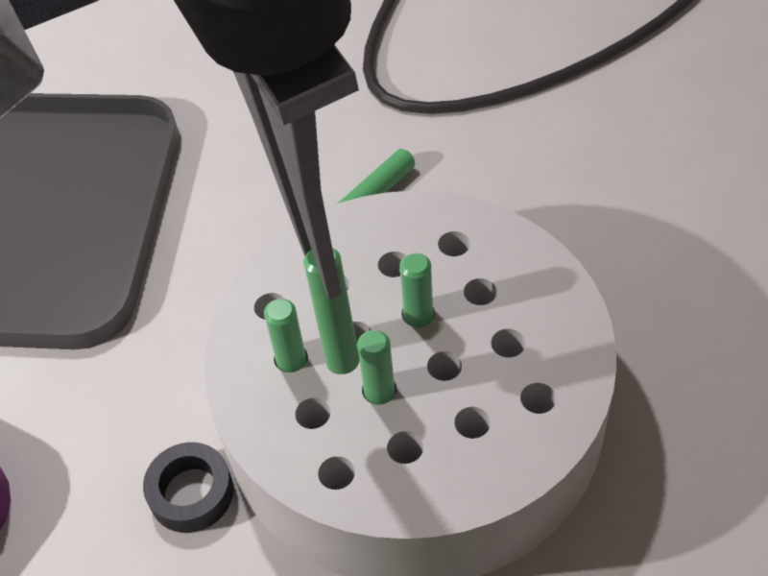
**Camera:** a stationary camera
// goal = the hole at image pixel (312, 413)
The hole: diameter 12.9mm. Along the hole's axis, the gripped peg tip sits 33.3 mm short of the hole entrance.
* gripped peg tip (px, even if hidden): (343, 363)
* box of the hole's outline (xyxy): [295, 397, 330, 429]
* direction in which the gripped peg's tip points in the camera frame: [0.10, 0.66, 0.74]
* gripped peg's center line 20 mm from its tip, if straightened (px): (337, 330)
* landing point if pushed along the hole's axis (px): (351, 413)
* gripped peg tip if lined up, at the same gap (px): (301, 363)
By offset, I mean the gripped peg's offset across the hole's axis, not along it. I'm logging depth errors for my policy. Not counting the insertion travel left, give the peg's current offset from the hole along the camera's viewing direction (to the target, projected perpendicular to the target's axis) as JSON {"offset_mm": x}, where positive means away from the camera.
{"offset_mm": -3}
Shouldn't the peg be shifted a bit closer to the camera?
No
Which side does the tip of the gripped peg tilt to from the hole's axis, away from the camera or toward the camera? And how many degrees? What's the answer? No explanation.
5.7 deg toward
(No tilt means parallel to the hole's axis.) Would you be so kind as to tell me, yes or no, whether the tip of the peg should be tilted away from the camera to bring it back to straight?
Yes
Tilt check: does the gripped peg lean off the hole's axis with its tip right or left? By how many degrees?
1.1 deg right
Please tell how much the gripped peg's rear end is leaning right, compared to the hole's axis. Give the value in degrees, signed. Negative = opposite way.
-1.1
